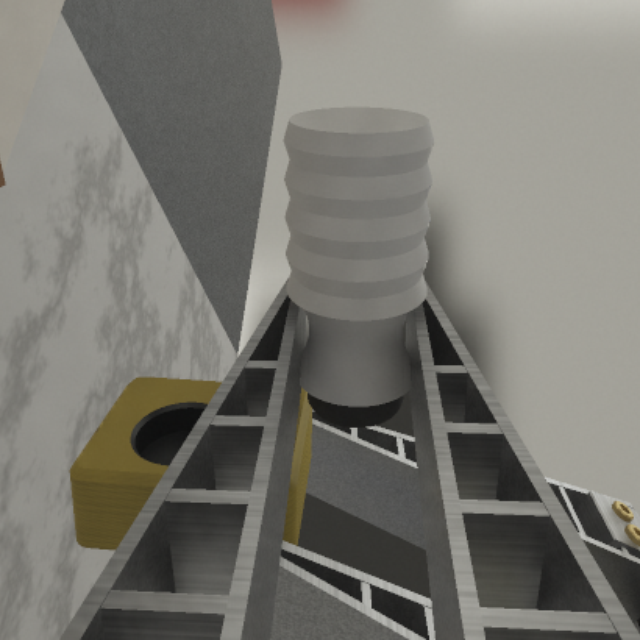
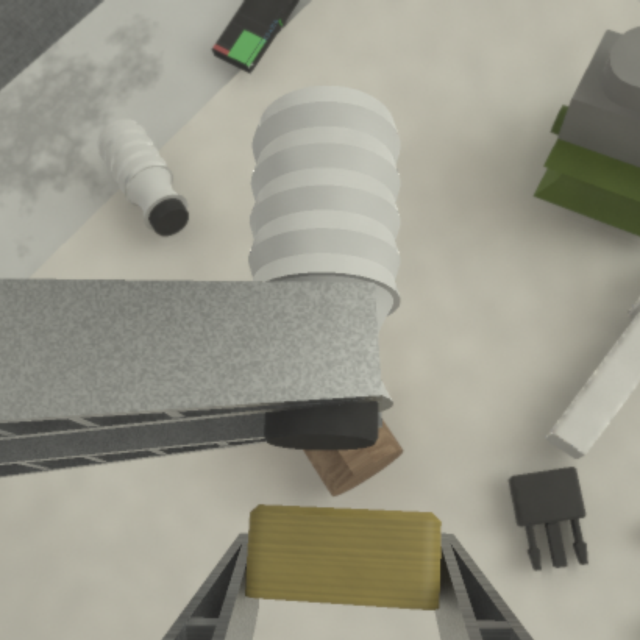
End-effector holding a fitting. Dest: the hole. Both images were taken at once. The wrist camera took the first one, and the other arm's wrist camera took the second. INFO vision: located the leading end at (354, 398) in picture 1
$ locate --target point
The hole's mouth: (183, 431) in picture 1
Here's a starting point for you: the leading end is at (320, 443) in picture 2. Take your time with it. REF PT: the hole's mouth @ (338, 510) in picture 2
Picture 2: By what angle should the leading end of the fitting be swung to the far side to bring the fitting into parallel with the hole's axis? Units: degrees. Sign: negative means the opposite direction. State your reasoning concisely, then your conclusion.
Leading end at (320, 443)
50 mm back along its center line: (326, 150)
If it were straight, that would be at (334, 146)
The difference has a component of 3.6 px to the far side
At about 3.44 px/mm, that's 3.6 / 3.44 = 1.0 mm
Its back end leans asin(1.0 / 50) = 1° that way, so its leading end points to the near side
Answer: +1
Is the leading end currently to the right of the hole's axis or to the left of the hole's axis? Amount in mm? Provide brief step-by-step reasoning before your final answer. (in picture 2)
Leading end at (320, 443), hole at (338, 510)
Gap along the axis ≈ 9.7 mm
Pushed straight in, it lands at (318, 505)
Its miss has a component of 20.3 px left
Scale that way ≈ 5.53 px/mm
Offset = 20.3 / 5.53 = 3.7 mm
Answer: Left, 3.7 mm
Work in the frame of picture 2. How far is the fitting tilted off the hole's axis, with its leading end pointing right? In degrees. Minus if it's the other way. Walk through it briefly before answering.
Leading end at (320, 443)
50 mm back along its center line: (326, 150)
If it were straight, that would be at (334, 146)
The difference has a component of 8.7 px left
At about 5.96 px/mm, that's 8.7 / 5.96 = 1.5 mm
Its back end leans asin(1.5 / 50) = 2° that way, so its leading end points right
Answer: +2
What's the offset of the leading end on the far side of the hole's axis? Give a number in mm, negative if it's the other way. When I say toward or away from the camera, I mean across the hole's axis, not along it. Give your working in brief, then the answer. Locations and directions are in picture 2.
Picture 2: leading end at (320, 443), hole at (338, 510)
Picture 1: leading end at (354, 398), hole at (183, 431)
Let g be the gap along the axis, d the offset away from picture 2's camera, and s the offset to the right in picture 2
s ≈ -3.7 mm
In picture 2 it looks 10.5 mm out along the axis: 1.0 g - 0.02 d = 10.5
In picture 1 it looks 31.8 mm across the axis (right is positive): -0.98 d + 0.2 s = 31.8
Solving: g = 9.8 mm, d = -33.2 mm
Answer: -33.2
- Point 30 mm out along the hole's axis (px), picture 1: (176, 290)
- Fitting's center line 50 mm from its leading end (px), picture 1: (358, 138)
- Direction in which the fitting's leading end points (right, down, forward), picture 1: [0.00, 0.96, 0.29]
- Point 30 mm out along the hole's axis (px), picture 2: (344, 368)
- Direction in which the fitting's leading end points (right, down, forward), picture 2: [-0.02, 0.99, -0.14]
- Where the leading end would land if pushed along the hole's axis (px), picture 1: (353, 443)
